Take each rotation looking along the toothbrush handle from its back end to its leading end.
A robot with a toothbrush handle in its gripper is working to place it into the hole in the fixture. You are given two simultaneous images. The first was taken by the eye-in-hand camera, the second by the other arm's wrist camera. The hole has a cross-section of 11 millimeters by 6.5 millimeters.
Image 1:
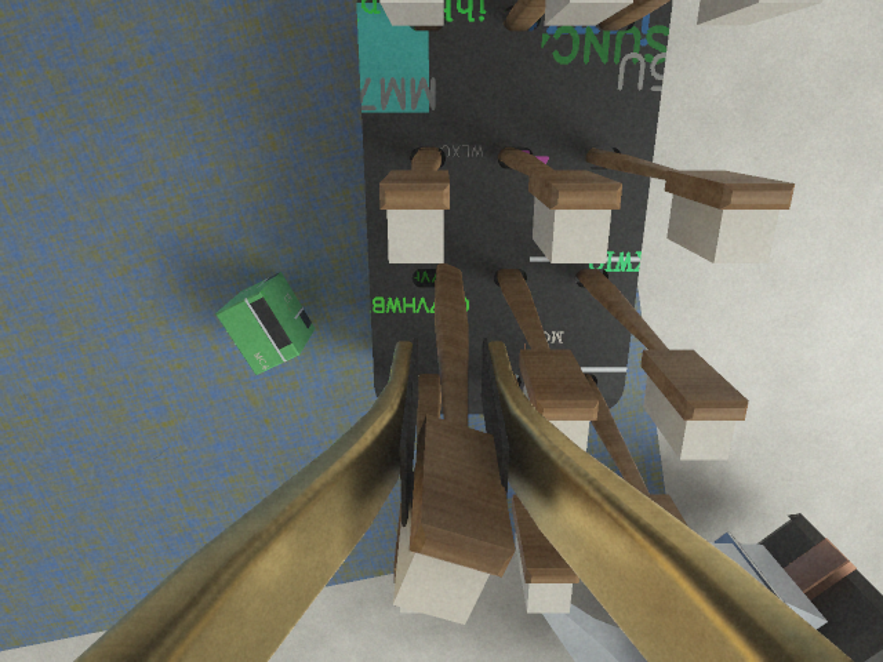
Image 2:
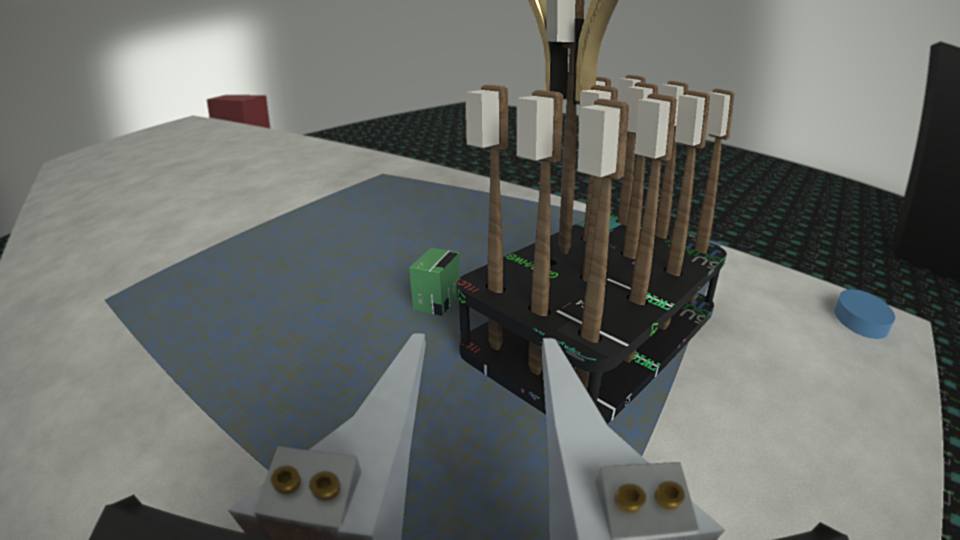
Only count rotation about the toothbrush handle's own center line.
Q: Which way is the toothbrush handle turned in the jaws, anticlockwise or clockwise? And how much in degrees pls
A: 19.9° clockwise
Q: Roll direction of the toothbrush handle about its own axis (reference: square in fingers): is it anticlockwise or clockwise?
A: Clockwise
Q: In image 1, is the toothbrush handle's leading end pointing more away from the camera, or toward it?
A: Away
